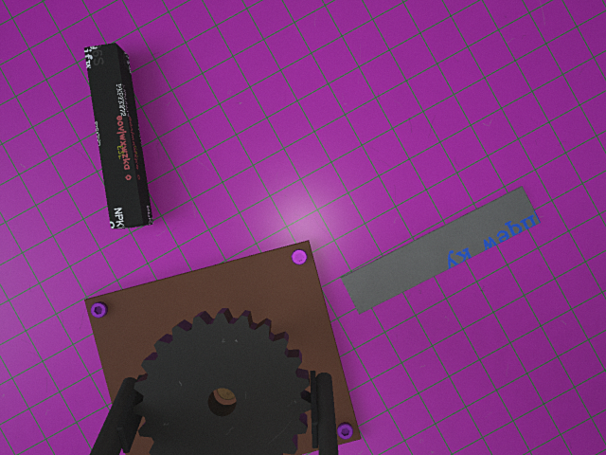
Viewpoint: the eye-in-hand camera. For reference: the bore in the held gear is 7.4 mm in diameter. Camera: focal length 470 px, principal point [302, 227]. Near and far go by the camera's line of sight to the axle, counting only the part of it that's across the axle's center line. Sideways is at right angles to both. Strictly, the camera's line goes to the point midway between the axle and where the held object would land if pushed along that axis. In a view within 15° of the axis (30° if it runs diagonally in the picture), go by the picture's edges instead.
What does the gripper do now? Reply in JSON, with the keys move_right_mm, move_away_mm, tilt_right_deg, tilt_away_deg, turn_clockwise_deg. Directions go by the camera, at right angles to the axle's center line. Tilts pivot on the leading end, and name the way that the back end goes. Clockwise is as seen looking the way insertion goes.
{"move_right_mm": -0.1, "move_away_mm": -0.3, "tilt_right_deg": 0, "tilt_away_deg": 0, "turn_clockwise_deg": 0}

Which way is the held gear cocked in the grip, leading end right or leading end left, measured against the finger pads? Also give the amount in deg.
0 deg
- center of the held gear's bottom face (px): [227, 391]
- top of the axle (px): [227, 388]
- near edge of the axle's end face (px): [232, 379]
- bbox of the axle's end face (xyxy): [217, 378, 237, 398]
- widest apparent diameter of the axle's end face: 20 px
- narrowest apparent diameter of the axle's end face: 20 px
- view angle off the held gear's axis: 21 deg
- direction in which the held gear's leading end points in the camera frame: [0.00, 0.00, 1.00]
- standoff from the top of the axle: 1.3 mm
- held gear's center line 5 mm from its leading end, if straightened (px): [223, 398]
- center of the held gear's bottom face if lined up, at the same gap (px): [227, 390]
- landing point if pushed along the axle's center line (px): [227, 389]
